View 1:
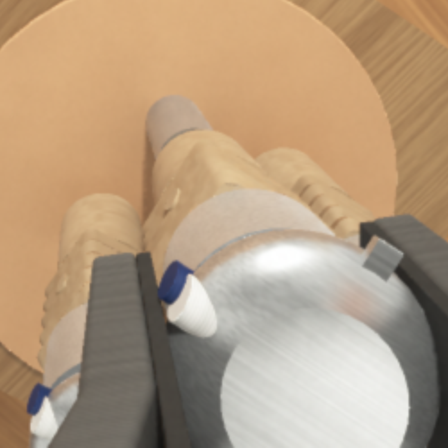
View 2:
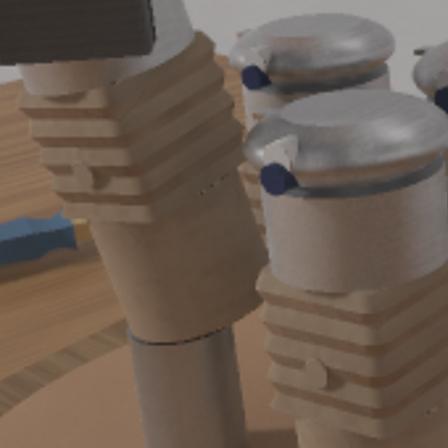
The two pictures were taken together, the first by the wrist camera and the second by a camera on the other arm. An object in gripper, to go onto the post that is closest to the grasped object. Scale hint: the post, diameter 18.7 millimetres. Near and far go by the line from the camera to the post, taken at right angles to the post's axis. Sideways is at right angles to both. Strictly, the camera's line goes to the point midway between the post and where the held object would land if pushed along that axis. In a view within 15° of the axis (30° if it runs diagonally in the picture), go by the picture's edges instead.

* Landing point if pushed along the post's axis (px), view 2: (206, 316)
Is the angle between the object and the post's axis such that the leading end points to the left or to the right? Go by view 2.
Right
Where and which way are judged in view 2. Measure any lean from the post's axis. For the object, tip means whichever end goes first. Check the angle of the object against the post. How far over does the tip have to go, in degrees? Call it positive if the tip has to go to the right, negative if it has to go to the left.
-11°
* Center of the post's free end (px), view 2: (179, 323)
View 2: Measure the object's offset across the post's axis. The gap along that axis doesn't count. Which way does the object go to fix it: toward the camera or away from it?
Toward the camera, 1.0 mm.
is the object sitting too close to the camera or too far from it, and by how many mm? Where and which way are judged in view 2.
too far from the camera, 1.0 mm
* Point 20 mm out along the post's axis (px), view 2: (164, 220)
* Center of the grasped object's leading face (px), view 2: (204, 302)
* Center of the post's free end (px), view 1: (192, 160)
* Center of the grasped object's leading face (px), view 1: (203, 181)
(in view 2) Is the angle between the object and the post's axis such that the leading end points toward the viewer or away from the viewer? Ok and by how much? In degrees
2° away
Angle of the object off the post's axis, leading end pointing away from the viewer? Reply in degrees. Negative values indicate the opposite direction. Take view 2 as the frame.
2
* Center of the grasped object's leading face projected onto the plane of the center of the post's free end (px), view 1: (200, 175)
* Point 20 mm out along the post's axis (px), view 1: (212, 201)
